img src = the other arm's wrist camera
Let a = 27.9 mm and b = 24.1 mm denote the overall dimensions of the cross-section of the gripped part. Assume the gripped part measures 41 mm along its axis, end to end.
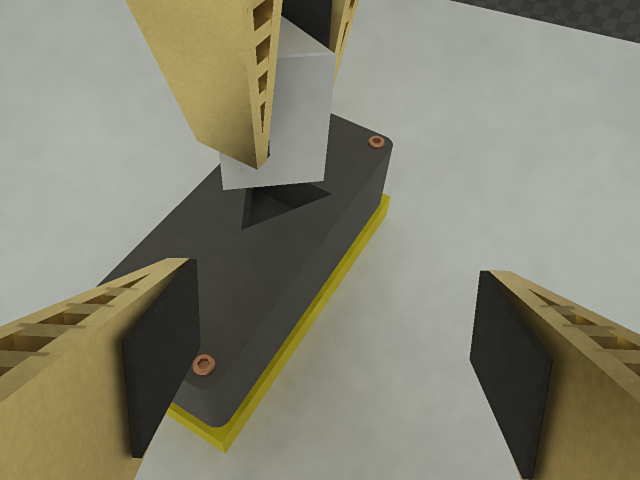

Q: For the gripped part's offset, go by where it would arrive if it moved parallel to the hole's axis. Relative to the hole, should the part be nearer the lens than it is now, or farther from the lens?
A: Farther
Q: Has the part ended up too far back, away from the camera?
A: No
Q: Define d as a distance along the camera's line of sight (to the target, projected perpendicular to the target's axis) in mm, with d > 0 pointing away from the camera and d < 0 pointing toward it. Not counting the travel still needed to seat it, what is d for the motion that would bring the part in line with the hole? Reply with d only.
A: 5.4
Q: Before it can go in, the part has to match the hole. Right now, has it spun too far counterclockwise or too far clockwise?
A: clockwise
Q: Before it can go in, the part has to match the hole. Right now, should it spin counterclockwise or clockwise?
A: counterclockwise
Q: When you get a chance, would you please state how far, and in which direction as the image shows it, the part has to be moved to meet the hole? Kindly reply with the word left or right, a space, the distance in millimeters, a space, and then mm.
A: right 1.1 mm
